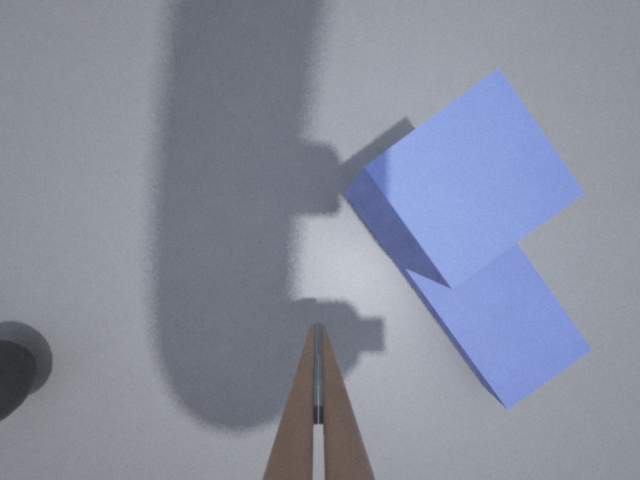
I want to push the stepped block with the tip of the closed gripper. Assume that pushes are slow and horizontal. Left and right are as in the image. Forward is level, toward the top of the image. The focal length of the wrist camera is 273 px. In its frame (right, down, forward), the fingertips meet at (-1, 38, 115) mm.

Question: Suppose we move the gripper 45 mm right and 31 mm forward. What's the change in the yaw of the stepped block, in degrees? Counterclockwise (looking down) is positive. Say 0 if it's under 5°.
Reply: 0
